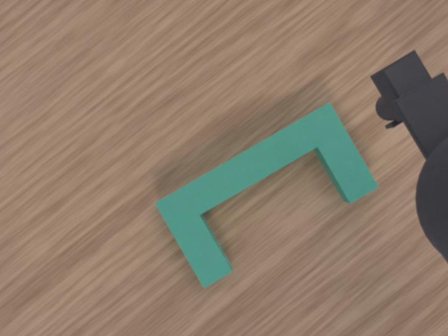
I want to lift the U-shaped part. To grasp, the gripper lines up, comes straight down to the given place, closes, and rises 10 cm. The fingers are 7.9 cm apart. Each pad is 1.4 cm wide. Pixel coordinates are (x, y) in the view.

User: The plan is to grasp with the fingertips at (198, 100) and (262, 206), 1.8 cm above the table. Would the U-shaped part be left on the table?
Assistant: No
